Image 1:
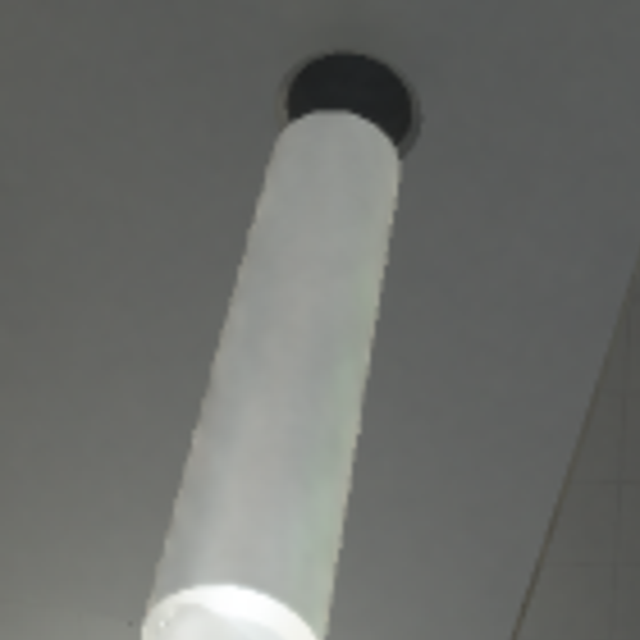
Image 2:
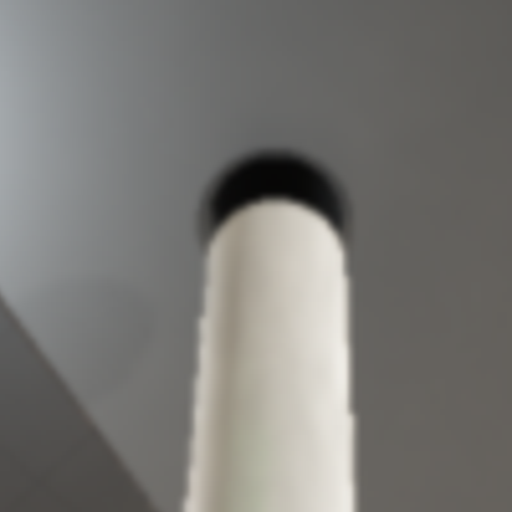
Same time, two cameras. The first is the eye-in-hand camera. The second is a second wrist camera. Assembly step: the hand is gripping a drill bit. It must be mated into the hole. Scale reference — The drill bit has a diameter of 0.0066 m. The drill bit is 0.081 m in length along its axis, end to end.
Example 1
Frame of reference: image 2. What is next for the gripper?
It's lined up and straight, so push it straight in.
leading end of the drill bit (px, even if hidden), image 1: x=337, y=160
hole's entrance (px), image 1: x=347, y=113
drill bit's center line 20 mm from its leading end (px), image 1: x=285, y=396
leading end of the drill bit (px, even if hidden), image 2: x=276, y=261
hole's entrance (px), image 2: x=275, y=224
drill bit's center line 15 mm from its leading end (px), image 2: x=272, y=400
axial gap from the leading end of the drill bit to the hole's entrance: 4.8 mm
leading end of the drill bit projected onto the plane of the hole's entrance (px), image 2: x=276, y=223
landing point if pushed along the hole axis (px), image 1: x=347, y=115
